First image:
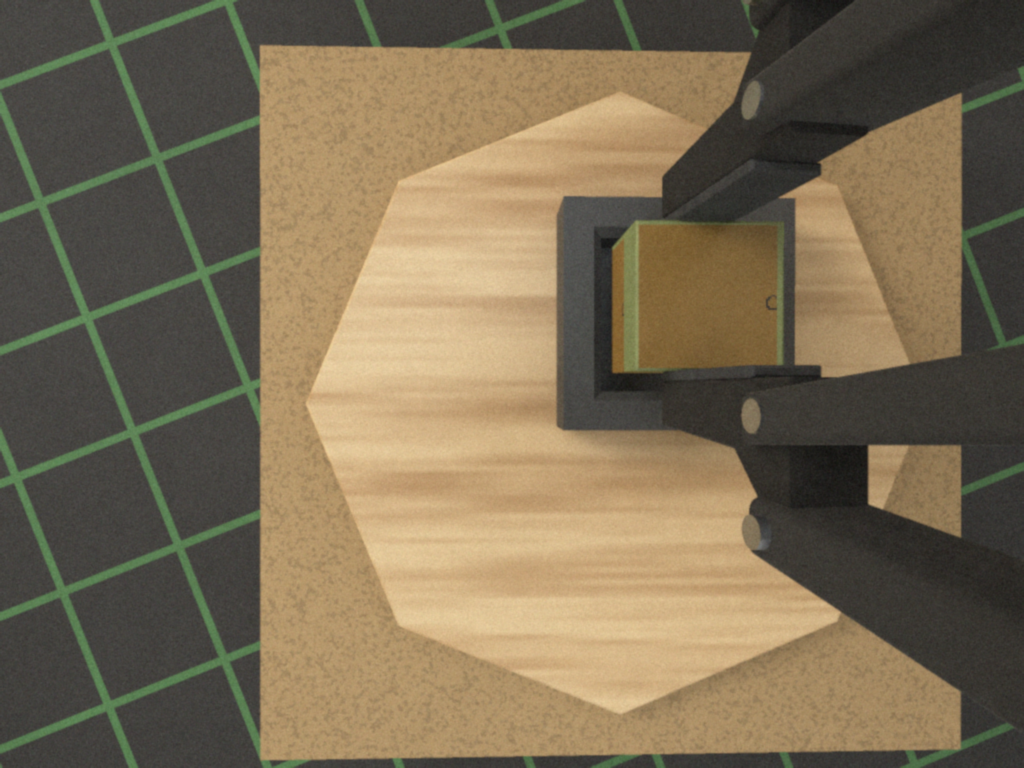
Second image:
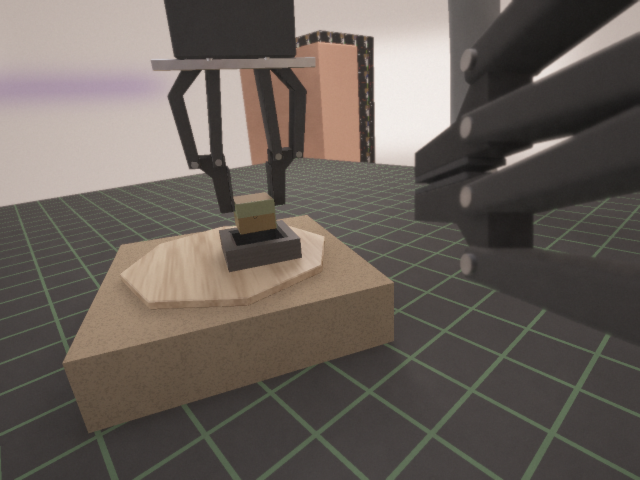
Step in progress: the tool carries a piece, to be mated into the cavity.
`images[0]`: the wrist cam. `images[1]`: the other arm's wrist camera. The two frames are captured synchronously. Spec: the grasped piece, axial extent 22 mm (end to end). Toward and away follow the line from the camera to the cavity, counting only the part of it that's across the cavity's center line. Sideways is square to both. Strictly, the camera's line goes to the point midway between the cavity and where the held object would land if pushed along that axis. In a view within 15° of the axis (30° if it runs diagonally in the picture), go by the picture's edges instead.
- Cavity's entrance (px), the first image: (680, 313)
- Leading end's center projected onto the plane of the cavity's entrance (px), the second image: (256, 232)
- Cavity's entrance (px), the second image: (257, 233)
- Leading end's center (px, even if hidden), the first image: (674, 310)
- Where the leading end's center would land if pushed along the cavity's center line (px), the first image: (667, 313)
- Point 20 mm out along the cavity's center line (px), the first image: (711, 301)
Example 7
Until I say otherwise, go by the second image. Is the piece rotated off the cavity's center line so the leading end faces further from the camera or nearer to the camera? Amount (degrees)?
0°
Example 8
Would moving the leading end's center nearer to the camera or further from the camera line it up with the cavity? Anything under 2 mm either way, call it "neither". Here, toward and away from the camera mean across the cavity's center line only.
Nearer
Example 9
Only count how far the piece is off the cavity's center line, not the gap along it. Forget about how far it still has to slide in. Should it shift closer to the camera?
Yes
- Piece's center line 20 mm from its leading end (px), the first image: (706, 297)
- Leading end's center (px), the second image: (255, 226)
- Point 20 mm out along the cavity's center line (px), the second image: (253, 208)
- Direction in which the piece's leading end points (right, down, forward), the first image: [-0.03, -0.01, 1.00]
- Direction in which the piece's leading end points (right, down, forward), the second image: [0.07, 0.94, 0.34]
